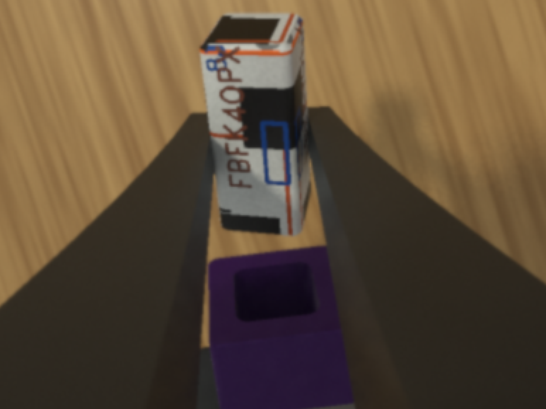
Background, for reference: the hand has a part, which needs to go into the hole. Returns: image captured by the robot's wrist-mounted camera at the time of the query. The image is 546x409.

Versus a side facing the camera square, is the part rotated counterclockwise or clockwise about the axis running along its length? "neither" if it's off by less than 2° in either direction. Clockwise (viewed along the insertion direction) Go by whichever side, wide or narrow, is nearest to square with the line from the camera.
Clockwise
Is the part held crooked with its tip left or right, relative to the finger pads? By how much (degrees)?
1° right
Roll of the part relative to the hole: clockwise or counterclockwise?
Clockwise
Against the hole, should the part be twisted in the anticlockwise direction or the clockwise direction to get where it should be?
anticlockwise
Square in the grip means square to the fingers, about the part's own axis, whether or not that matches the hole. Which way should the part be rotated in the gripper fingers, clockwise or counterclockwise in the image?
Counterclockwise
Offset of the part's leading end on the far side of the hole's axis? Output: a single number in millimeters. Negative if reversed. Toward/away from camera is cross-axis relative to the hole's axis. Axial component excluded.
-9
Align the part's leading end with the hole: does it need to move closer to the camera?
No
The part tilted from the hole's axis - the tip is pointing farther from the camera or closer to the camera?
Farther
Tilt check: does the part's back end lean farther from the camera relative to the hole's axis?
No
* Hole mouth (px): (274, 290)
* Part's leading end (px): (267, 210)
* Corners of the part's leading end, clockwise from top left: (241, 188), (307, 192), (296, 236), (225, 230)
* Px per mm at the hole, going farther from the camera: 2.9
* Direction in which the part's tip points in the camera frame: [0.09, 0.90, 0.43]
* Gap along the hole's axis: 26 mm
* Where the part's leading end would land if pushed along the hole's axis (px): (279, 315)
